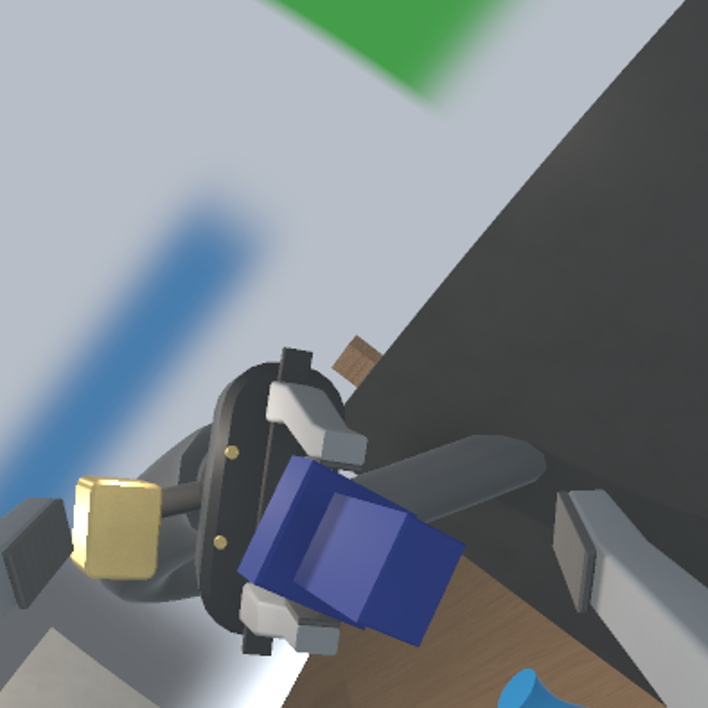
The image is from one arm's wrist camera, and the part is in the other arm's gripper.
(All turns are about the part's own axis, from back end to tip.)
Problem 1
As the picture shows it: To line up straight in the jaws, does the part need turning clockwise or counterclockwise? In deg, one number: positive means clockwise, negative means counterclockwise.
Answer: -19
